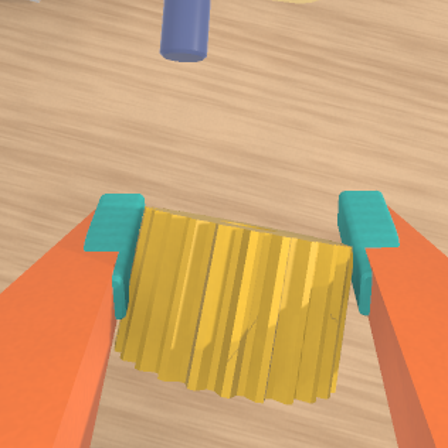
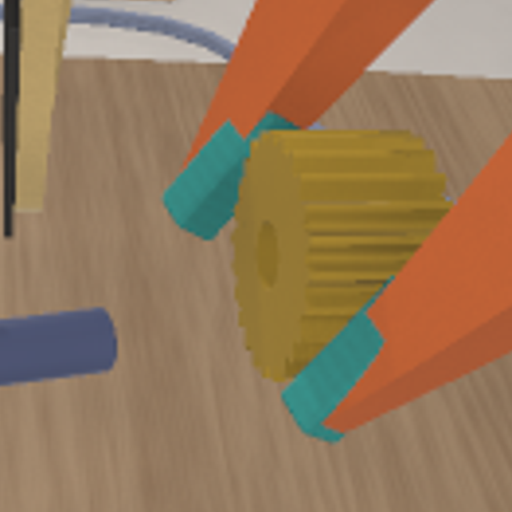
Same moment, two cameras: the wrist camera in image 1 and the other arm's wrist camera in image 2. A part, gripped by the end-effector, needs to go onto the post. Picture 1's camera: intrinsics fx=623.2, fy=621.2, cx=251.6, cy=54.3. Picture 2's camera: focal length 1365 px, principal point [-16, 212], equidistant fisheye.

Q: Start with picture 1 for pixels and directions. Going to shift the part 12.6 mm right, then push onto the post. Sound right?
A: No. That move goes the wrong way. Swing the part's back end 8° right, pivoting on its leading end. Move the part 12.6 mm left. Then push it straight on.
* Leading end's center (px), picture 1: [249, 226]
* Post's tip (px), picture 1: [183, 57]
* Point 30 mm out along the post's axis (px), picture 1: [169, 241]
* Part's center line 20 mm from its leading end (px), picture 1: [225, 358]
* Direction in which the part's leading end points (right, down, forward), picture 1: [0.18, -0.95, 0.23]
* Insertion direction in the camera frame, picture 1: [0.05, -0.97, 0.24]
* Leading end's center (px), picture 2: [267, 255]
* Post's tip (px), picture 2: [108, 339]
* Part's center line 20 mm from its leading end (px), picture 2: [400, 252]
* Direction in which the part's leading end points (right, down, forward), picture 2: [-0.99, 0.01, -0.12]
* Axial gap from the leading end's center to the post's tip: 27.1 mm
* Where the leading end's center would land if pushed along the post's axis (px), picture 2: [78, 278]
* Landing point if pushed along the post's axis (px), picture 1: [257, 62]

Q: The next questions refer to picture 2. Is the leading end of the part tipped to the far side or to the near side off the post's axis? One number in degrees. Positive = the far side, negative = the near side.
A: +6

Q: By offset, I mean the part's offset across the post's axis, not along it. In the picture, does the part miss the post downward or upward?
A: It misses upward in the picture.

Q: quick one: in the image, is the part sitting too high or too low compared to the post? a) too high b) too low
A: a
